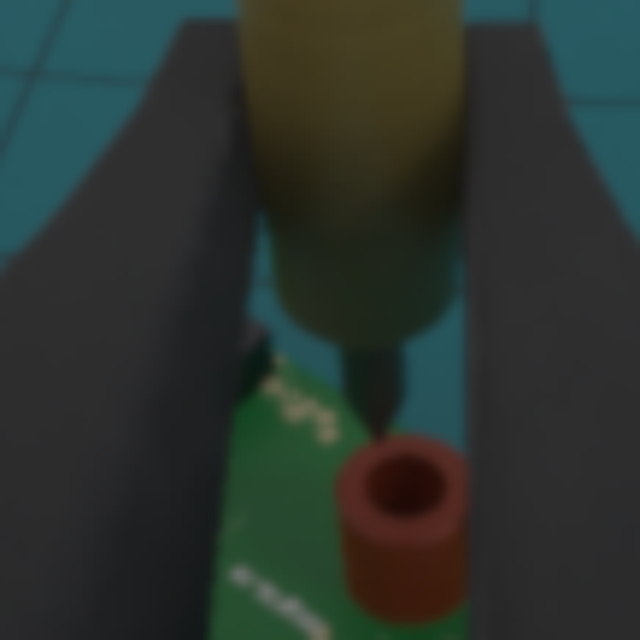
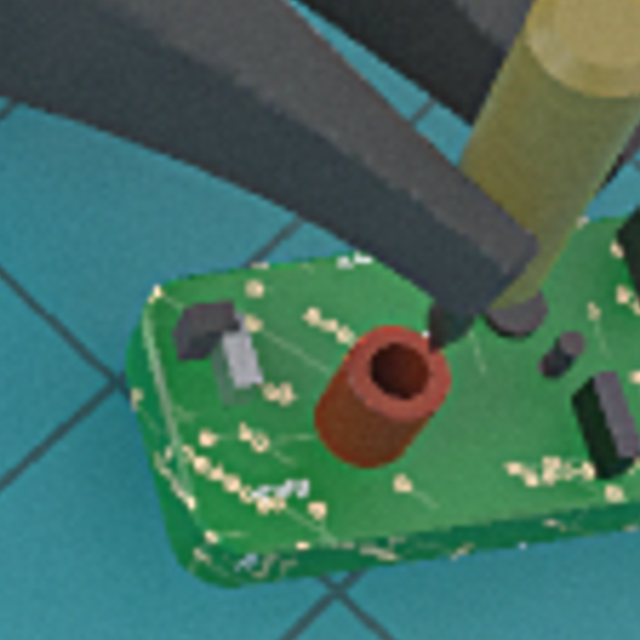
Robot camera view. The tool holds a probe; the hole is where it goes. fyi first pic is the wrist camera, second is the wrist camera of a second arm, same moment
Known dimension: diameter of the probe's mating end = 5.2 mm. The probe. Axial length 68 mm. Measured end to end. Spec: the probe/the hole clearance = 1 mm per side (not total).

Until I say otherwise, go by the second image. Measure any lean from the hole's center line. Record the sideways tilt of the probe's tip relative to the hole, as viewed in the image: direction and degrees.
Right, 2°
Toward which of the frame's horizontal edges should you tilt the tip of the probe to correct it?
Toward the top edge
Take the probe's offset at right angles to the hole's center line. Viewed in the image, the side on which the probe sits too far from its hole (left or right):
Right
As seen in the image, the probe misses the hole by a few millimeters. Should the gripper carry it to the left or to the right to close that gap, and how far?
To the left, 2.6 mm
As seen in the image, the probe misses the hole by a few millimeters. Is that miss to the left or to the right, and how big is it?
To the right, 2.6 mm
